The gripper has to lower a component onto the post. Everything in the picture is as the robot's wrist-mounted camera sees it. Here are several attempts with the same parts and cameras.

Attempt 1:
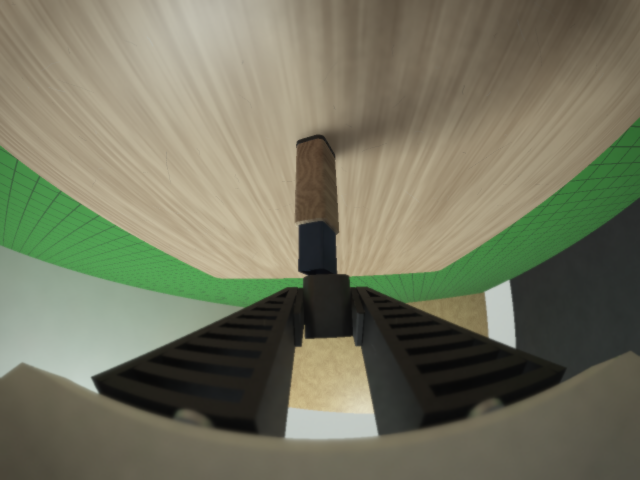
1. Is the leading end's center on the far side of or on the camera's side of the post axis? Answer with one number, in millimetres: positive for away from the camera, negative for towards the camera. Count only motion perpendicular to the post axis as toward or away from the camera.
-1

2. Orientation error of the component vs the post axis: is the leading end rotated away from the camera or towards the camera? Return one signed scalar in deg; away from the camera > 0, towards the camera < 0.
+1

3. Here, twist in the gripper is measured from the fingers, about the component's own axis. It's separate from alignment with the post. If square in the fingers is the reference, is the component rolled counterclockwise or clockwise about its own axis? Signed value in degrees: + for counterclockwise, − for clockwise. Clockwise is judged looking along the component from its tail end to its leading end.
0
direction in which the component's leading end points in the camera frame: [-0.04, -0.94, 0.34]

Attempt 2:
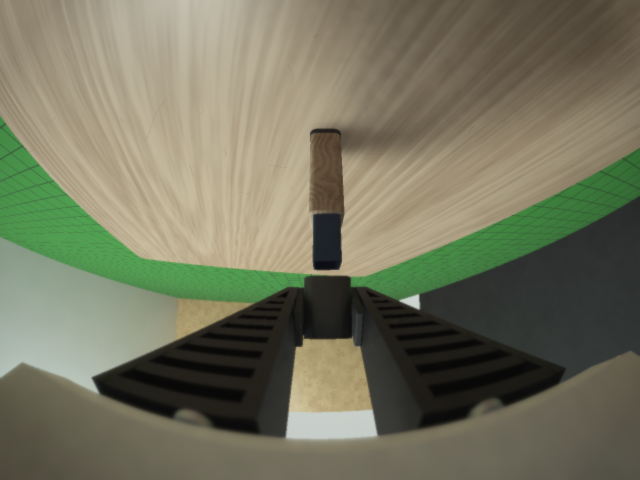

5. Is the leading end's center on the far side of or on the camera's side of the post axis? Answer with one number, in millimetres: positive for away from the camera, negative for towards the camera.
0

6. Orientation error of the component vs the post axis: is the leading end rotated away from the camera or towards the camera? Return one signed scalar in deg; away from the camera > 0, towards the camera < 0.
0

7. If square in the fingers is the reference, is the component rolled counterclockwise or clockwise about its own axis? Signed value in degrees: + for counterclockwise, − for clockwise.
0
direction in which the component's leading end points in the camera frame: [0.00, -0.95, 0.31]

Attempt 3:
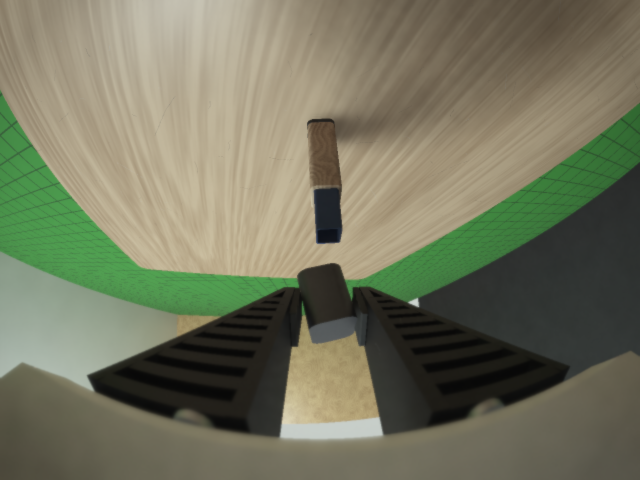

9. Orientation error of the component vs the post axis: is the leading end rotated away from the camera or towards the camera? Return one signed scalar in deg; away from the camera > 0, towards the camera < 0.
+17

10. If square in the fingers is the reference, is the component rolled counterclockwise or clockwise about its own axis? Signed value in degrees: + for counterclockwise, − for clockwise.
+3
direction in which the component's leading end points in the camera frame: [-0.22, -0.76, 0.62]

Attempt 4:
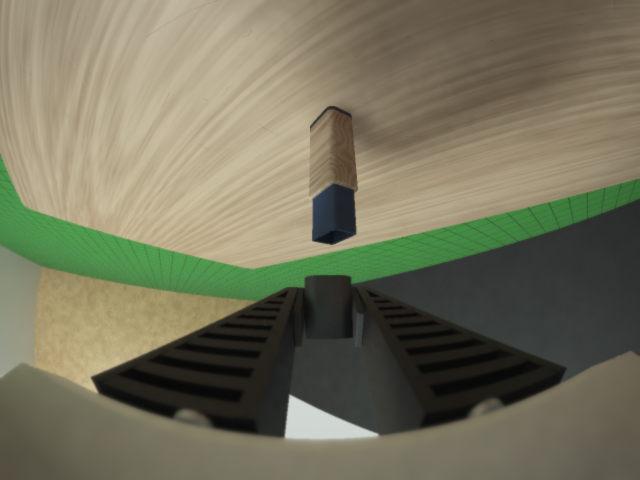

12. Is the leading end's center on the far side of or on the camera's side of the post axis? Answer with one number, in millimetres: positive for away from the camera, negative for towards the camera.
+4

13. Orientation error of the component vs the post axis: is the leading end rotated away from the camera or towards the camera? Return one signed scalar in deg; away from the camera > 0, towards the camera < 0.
0

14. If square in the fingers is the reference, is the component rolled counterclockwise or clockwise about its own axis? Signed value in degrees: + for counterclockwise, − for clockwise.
-3
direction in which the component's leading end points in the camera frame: [-0.01, -0.95, 0.32]

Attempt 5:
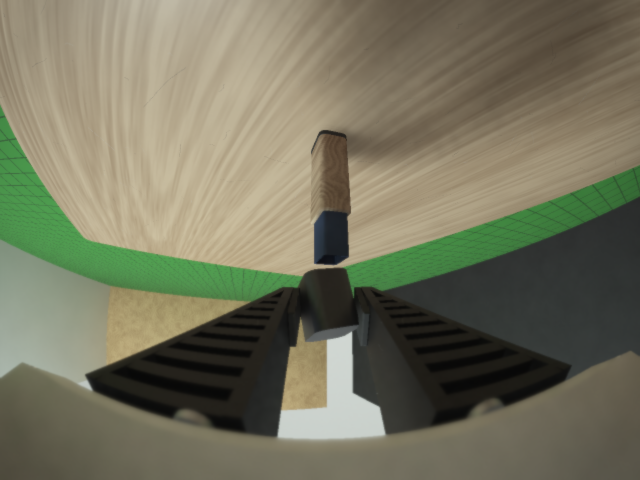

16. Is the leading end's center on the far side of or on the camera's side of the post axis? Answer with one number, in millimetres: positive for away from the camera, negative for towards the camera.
-4

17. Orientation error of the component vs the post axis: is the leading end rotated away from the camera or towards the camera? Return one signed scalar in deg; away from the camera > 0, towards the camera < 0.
+12

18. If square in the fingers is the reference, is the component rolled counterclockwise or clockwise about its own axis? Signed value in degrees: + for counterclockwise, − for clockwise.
-15
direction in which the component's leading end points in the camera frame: [-0.19, -0.85, 0.49]
